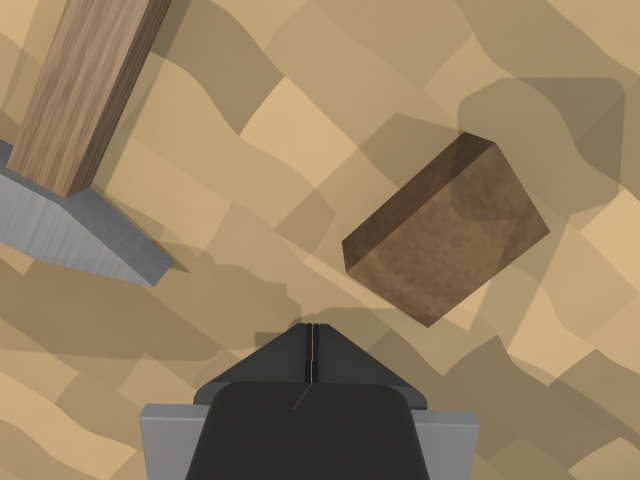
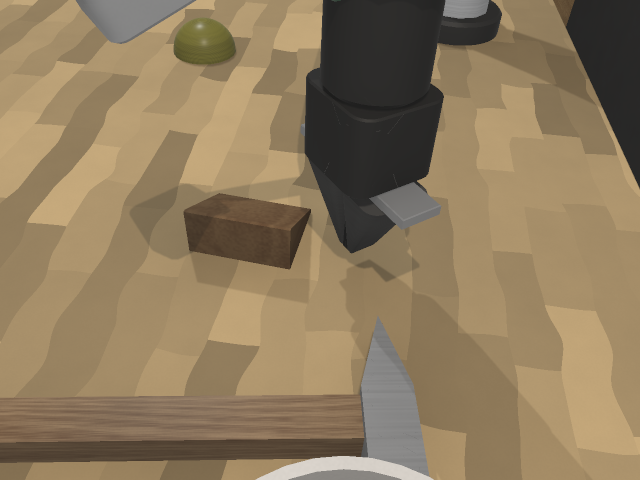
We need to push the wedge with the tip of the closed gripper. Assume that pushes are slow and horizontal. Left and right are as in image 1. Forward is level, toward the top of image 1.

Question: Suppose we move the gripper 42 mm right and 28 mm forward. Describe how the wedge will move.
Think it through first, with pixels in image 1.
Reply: The push goes from (312, 340) to (428, 273).
In image 1, it goes mostly right.
The center of mass is at (439, 231).
The push's line passes below the center of mass.
Pushing right, below the center of mass, turns it counterclockwise.
Answer: It slides, and turns counterclockwise by about 15° (seen from above).
